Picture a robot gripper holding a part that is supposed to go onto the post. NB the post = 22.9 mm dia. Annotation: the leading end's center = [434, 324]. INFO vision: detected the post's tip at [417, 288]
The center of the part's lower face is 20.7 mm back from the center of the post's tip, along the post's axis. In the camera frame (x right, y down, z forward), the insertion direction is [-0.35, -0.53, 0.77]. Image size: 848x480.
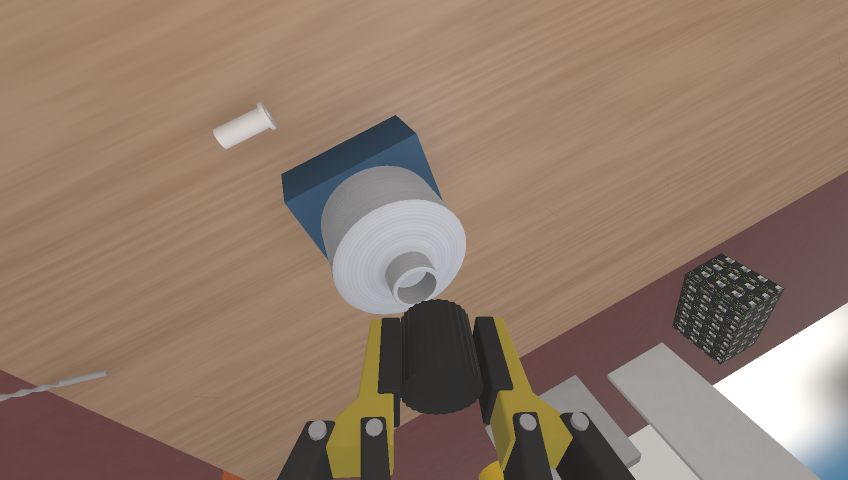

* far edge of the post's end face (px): [424, 302]
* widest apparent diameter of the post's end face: 49 px
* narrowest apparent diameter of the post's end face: 34 px
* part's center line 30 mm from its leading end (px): [441, 391]
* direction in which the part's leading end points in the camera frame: [-0.06, -0.57, 0.82]
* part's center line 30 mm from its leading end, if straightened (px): [467, 386]
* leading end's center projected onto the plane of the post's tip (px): [417, 291]
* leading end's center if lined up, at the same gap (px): [434, 320]

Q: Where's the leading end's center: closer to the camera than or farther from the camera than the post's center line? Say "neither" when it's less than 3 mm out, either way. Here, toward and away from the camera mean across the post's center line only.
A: neither

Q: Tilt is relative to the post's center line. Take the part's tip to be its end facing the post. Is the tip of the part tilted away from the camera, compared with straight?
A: Yes

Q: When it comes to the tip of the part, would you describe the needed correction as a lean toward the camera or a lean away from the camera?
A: Toward

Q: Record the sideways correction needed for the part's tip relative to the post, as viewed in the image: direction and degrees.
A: Left, 16°

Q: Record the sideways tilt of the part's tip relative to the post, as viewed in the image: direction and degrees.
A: Right, 16°
